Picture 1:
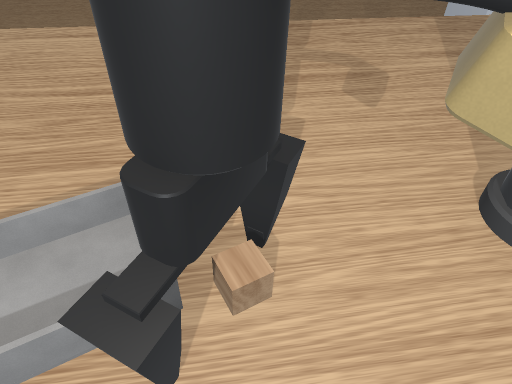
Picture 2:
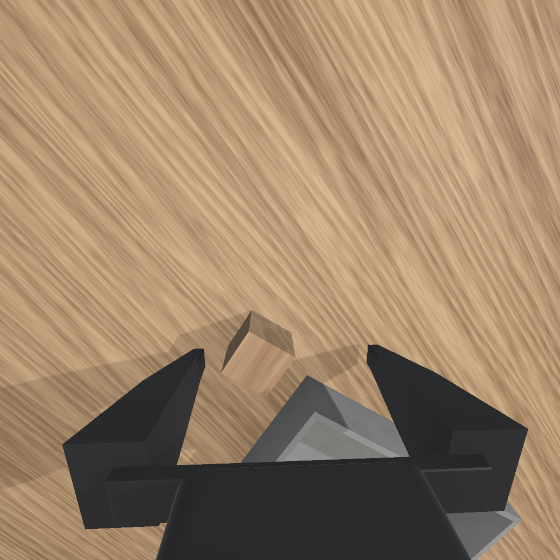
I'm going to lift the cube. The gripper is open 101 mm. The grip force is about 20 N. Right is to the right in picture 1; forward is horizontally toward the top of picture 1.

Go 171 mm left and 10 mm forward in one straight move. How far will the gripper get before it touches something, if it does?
About 49 mm
